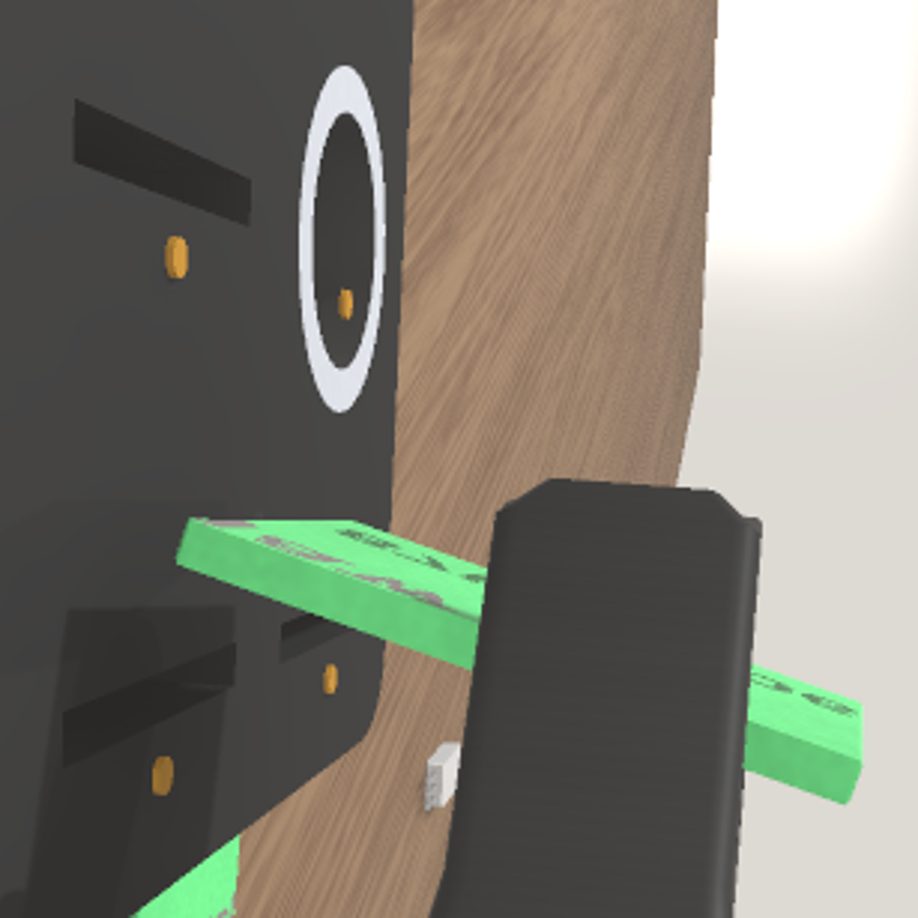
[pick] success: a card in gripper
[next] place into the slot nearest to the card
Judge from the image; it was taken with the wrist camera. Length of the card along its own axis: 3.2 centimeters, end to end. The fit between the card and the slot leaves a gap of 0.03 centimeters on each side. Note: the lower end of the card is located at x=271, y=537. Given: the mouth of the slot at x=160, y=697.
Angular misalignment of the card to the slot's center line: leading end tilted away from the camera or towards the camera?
Away
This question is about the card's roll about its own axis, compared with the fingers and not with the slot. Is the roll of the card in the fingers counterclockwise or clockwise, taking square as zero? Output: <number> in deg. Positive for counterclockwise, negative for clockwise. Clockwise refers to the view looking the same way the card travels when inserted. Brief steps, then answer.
Across its leading end, its midline runs from x=265, y=556 to x=277, y=518
Square in the fingers, that would run from x=262, y=554 to x=279, y=520
So it's rolled about 27° counterclockwise
Final answer: 27
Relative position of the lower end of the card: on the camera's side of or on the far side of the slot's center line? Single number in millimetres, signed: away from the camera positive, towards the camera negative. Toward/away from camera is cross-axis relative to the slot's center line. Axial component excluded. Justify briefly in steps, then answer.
Leading end at x=271, y=537, slot at x=160, y=697
Gap along the axis ≈ 5.0 mm
Pushed straight in, it lands at x=174, y=530
Its miss has a component of 1.5 px away from the camera
Scale that way ≈ 6.72 px/mm
Offset = 1.5 / 6.72 = 0.2 mm
Final answer: 0.2
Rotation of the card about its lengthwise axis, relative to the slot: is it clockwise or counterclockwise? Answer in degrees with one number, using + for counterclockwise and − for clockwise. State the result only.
-3
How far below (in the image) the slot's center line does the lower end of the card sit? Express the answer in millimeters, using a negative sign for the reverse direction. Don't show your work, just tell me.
-8.7
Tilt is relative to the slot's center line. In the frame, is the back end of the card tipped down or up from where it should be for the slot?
down
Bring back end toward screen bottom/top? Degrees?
Toward screen top, 15°
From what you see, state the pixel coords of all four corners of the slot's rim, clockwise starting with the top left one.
x=63, y=711, x=236, y=642, x=234, y=686, x=62, y=769
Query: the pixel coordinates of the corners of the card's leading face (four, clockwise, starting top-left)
x=186, y=518, x=346, y=518, x=335, y=552, x=172, y=562
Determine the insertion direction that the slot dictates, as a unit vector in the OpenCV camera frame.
[-1.00, -0.08, 0.04]
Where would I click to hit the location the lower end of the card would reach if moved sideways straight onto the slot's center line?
x=257, y=704
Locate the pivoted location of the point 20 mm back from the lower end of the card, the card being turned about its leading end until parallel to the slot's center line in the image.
x=656, y=566
